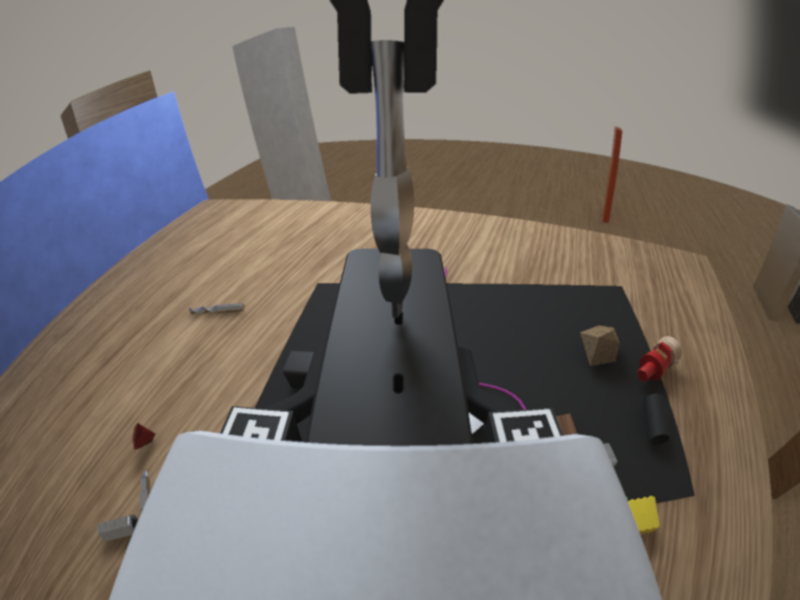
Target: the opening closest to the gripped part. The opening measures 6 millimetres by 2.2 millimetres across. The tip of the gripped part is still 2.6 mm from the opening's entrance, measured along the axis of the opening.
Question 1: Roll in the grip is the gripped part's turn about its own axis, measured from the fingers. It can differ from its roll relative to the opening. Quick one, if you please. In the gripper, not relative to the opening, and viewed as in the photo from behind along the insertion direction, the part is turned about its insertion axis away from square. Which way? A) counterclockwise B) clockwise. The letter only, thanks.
B

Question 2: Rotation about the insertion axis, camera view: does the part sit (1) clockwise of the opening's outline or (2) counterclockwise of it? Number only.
1

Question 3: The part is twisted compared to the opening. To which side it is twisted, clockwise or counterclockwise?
Clockwise

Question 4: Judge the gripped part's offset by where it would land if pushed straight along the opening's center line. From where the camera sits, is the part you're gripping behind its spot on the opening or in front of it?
In front

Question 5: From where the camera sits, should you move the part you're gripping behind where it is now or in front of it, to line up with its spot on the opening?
Behind

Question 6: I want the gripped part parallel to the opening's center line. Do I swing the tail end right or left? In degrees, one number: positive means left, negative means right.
-1

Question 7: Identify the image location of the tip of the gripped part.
(397, 312)

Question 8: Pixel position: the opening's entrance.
(398, 317)

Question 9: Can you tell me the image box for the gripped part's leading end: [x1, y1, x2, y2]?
[392, 306, 402, 318]

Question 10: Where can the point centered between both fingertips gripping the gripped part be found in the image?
(387, 92)

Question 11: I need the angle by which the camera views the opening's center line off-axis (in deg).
50°

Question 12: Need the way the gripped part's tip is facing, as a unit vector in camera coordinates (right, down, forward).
[0.03, 0.79, 0.61]

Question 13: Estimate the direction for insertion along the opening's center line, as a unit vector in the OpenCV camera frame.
[0.00, 0.79, 0.61]

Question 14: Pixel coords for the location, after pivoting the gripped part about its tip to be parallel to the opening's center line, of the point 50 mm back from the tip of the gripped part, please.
(396, 131)

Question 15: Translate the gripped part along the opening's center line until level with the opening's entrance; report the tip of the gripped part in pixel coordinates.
(397, 319)
